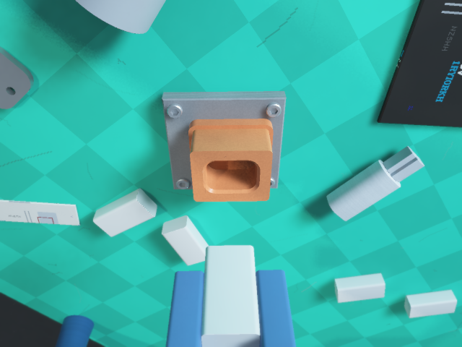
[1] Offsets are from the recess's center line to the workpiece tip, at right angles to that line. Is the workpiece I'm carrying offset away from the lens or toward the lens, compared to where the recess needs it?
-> It's offset toward the lens.

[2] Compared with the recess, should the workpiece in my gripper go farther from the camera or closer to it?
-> It should go farther from the camera.

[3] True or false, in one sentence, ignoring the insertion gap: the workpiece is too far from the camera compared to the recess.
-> False, it is not too far from the camera.

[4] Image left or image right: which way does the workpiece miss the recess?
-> Image left

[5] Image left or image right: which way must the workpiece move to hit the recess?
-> Image right
